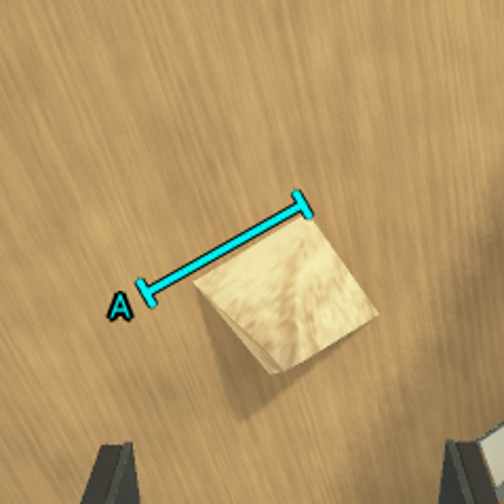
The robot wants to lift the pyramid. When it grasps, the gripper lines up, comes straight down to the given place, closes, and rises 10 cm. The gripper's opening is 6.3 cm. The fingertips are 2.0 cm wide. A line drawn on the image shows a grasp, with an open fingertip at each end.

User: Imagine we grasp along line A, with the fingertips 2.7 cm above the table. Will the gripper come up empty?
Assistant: Yes
